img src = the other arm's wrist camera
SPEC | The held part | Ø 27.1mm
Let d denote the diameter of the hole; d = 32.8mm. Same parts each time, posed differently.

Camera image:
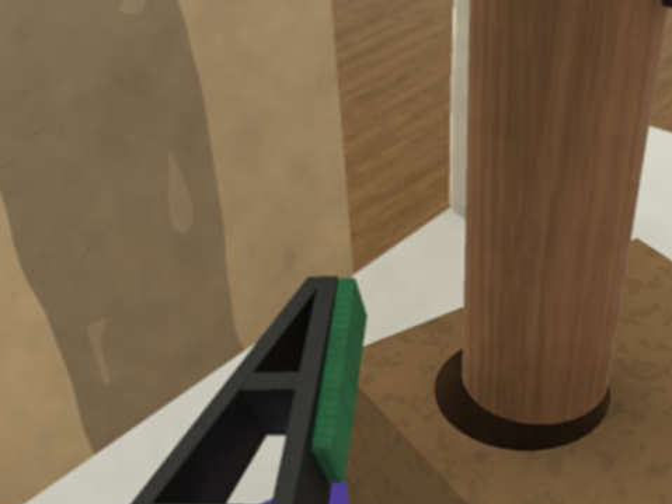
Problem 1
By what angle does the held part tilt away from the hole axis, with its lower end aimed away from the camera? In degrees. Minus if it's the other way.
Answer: 0
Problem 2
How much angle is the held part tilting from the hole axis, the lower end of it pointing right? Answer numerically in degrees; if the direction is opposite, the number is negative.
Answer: 0
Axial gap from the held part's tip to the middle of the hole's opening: 2.7 mm

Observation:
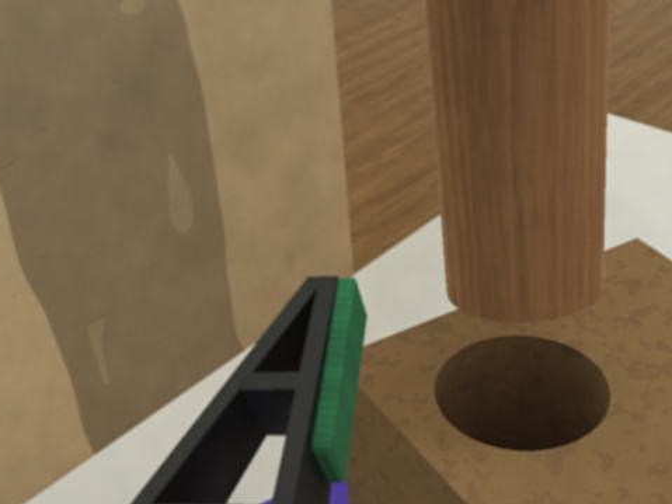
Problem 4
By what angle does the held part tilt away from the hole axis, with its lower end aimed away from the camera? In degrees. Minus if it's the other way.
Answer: -10
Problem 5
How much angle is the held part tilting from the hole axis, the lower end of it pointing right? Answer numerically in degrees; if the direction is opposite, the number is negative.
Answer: 5
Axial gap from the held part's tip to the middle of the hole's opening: 20.9 mm

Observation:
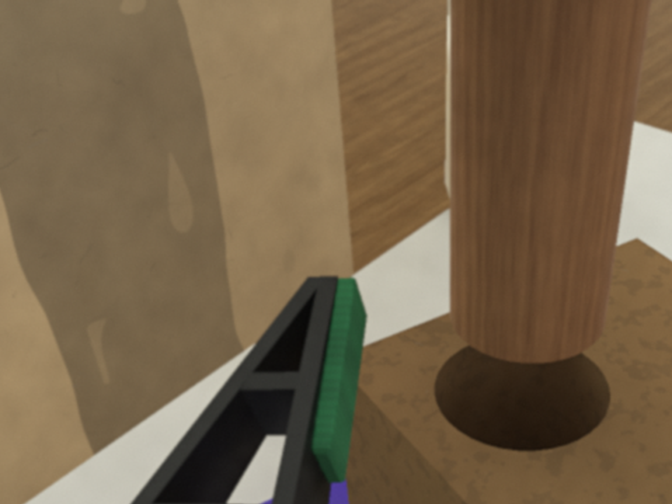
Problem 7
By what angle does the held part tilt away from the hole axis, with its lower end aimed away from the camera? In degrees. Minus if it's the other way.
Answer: 0
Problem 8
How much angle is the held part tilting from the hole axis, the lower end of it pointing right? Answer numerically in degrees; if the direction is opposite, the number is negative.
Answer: 0
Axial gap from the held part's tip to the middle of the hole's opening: 17.3 mm

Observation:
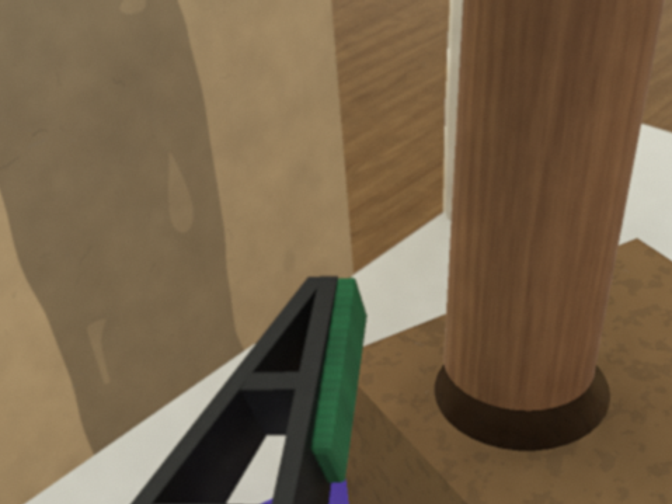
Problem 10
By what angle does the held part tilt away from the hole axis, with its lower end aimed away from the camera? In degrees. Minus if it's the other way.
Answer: -2
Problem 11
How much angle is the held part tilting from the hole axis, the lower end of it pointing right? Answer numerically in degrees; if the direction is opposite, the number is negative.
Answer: -2
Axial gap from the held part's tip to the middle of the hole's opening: 8.4 mm

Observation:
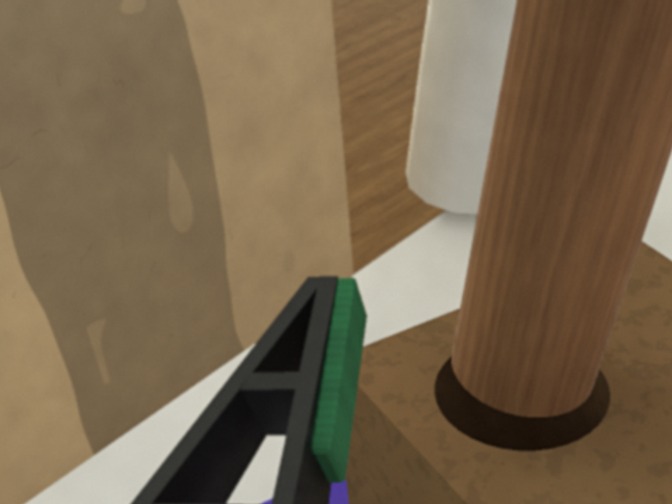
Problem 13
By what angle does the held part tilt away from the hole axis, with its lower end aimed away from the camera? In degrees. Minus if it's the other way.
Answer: 1
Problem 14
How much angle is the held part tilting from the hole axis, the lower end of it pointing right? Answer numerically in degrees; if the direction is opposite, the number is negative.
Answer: -8
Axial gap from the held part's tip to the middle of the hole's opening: 3.1 mm

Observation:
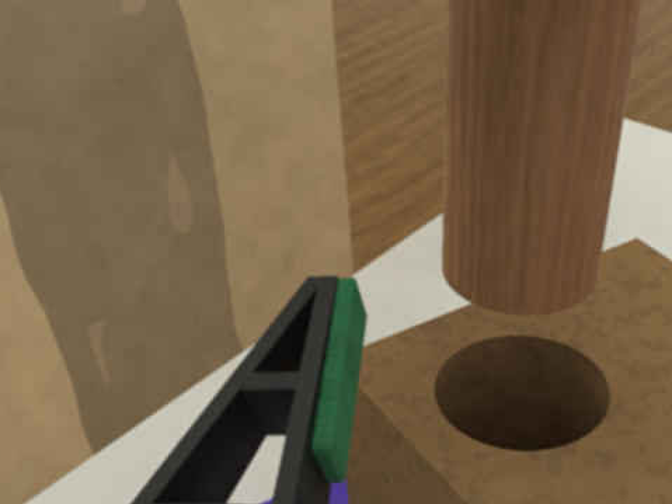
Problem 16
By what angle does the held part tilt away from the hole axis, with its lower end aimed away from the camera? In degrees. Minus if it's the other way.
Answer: 0
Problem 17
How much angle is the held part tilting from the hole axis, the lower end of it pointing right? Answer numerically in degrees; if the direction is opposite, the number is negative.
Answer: -1
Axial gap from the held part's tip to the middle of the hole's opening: 23.6 mm

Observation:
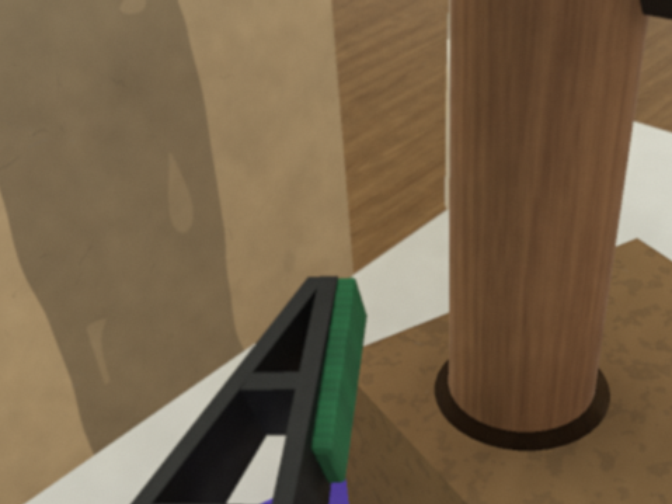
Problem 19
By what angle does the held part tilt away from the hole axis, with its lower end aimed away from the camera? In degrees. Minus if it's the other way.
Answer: 0
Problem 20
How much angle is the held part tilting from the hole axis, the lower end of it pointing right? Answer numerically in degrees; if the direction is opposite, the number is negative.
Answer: 0
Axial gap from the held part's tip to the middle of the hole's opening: 2.1 mm

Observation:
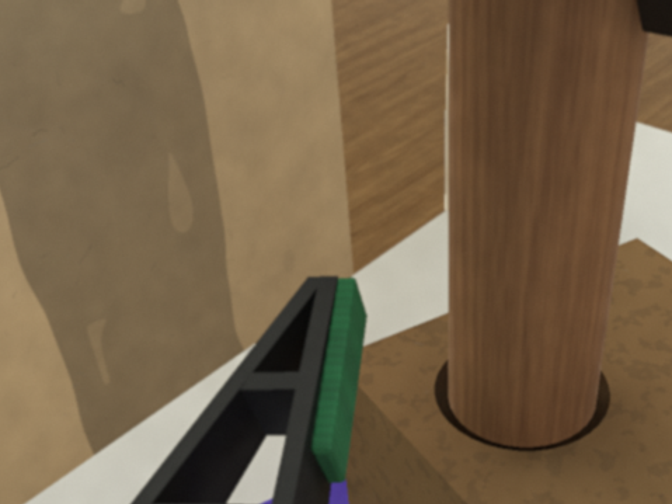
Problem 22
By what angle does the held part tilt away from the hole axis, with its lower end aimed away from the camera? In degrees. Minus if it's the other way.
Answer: 0
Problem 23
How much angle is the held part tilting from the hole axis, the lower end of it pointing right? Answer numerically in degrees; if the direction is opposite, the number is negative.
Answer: 0
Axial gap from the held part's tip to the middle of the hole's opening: 0.9 mm
